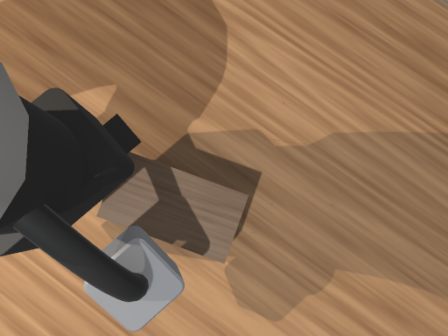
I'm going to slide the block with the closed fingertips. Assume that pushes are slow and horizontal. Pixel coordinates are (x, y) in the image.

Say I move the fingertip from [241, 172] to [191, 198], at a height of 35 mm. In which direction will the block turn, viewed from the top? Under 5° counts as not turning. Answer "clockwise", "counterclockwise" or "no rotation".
clockwise
